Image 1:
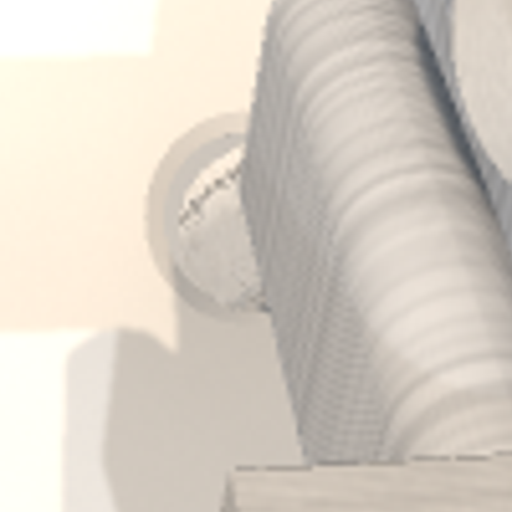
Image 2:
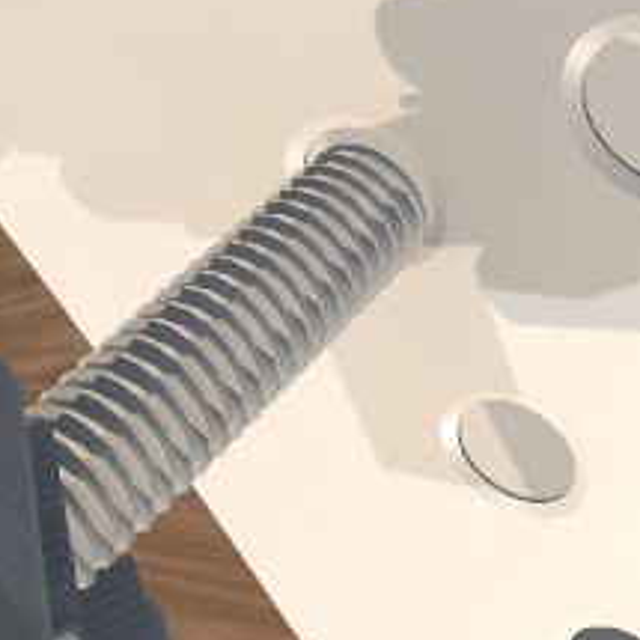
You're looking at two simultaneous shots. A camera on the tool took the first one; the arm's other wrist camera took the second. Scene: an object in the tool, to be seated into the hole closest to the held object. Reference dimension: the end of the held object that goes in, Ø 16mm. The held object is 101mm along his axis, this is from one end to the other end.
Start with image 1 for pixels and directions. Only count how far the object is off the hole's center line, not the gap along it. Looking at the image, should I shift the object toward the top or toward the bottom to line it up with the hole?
Shift it toward the top of the image.
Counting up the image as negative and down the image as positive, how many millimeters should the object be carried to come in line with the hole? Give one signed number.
-1.7 mm
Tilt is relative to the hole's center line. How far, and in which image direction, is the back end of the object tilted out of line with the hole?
3° to the right
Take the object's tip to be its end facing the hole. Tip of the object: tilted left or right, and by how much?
Left by 3°
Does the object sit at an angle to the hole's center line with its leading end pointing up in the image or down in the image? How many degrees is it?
down, 3°
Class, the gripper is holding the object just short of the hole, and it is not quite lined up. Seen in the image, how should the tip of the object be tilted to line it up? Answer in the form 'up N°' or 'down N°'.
up 3°
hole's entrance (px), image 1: [250, 217]
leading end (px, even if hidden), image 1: [254, 233]
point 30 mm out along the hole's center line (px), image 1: [329, 187]
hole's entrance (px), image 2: [364, 194]
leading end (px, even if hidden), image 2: [369, 202]
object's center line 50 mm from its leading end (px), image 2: [87, 469]
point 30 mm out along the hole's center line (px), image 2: [231, 349]
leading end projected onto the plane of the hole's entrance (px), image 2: [376, 193]
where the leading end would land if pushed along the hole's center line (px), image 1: [250, 235]
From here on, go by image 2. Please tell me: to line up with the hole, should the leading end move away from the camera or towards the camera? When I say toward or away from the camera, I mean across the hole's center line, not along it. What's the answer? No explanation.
away
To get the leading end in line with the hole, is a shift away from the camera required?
yes
